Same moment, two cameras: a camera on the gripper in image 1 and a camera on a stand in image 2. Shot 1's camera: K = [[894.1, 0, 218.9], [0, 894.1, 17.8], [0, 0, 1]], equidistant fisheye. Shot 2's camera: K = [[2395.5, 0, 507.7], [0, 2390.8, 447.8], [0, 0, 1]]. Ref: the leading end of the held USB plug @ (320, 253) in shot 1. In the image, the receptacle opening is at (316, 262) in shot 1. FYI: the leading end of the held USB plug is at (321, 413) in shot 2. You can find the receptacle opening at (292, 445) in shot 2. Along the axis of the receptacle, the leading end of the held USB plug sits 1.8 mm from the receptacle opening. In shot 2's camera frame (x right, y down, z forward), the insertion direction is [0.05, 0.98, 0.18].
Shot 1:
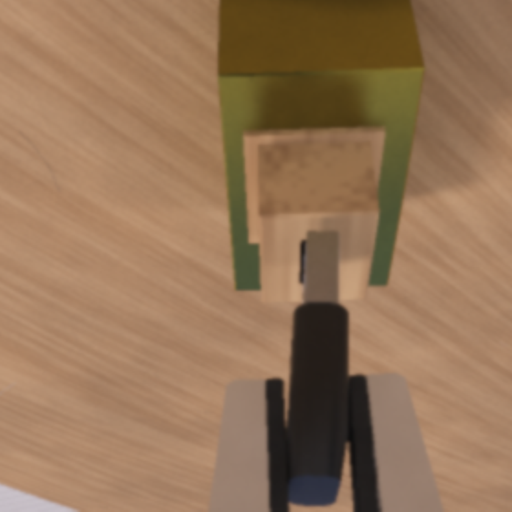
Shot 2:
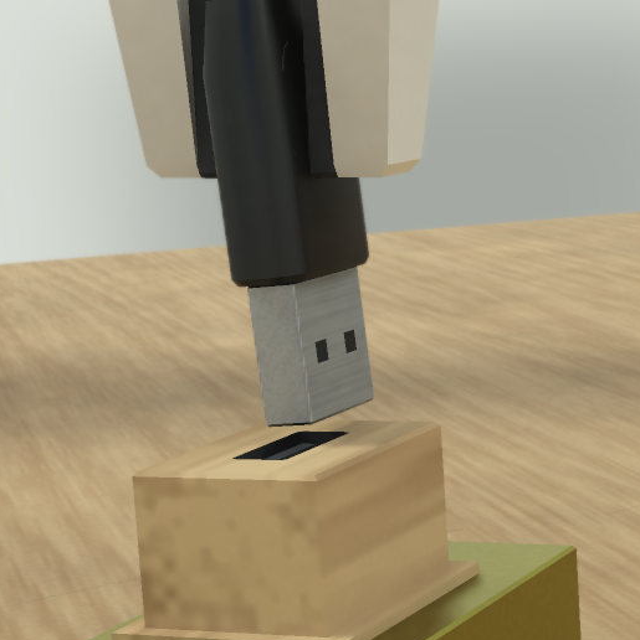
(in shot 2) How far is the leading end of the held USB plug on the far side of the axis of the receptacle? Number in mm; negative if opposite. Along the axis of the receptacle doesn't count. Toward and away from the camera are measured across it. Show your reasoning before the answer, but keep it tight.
Shot 2: tip at (321, 413), receptacle at (292, 445)
Shot 1: tip at (320, 253), receptacle at (316, 262)
Let g be the gap along the axis, d the offset away from shot 2's camera, and s the offset to the right in shot 2
s ≈ 2.7 mm
In shot 2 it looks 2.5 mm out along the axis: 0.98 g + 0.18 d = 2.5
In shot 1 it looks -1.2 mm out along the axis: 0.85 g - 0.49 d - 0.21 s = -1.2
Solving: g = 1.8 mm, d = 4.3 mm
So: +4.3
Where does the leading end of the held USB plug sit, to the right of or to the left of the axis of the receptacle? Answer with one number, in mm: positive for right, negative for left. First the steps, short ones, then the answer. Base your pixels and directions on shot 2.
Tip at (321, 413), receptacle at (292, 445)
Gap along the axis ≈ 1.8 mm
Pushed straight in, it lands at (323, 434)
Its miss has a component of 31.6 px right
Scale that way ≈ 11.87 px/mm
Offset = 31.6 / 11.87 = 2.7 mm
So: +2.7
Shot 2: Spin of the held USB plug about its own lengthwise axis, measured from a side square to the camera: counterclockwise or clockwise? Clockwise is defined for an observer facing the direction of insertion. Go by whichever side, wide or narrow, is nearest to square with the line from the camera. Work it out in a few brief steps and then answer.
Across its tip, its midline runs from (298, 414) to (344, 412)
Square to the camera, that would run from (295, 416) to (347, 410)
So it's rolled about 29° clockwise
So: Clockwise
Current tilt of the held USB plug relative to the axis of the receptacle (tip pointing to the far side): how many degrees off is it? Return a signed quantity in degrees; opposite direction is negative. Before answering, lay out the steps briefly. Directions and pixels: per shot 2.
If it were straight, the held USB plug would be seen about 81° from end-on
It's seen about 82° from end-on
Its tail end leans 82 - 81 = 1° to the far side, so its tip points to the near side
So: -1
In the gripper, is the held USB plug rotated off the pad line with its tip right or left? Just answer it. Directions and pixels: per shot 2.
Right
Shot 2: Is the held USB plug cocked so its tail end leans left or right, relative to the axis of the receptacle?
Left
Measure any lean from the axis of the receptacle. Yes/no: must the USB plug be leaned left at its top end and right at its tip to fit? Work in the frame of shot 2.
no
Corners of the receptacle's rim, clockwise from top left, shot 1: (300, 239), (335, 238), (331, 283), (298, 284)
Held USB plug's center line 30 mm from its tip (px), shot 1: (315, 452)
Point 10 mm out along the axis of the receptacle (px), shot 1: (319, 321)
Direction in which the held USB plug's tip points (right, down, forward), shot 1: [0.09, -0.67, 0.73]
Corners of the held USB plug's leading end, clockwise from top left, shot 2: (264, 427), (330, 402), (375, 399), (312, 425)
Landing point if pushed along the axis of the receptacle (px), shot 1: (320, 243)
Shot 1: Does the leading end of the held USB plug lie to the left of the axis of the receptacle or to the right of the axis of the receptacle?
Right
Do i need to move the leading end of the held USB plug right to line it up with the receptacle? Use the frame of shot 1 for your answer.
No
